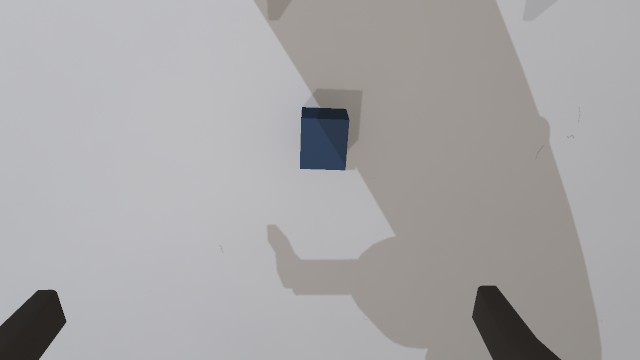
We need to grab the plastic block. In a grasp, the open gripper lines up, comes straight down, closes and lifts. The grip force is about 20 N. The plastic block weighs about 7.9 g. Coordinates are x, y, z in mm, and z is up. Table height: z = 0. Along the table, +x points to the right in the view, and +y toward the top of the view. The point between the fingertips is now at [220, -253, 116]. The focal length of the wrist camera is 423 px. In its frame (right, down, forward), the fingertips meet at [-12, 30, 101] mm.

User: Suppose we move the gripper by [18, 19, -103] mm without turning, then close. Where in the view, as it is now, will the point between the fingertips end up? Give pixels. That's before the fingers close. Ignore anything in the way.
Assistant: [329, 107]

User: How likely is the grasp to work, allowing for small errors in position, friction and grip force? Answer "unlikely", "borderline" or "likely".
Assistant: borderline

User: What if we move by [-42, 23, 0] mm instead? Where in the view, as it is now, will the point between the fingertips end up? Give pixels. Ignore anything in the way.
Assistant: [67, 222]

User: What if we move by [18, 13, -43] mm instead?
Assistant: [337, 178]

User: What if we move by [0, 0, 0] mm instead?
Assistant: [270, 304]

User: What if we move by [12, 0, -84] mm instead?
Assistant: [316, 165]
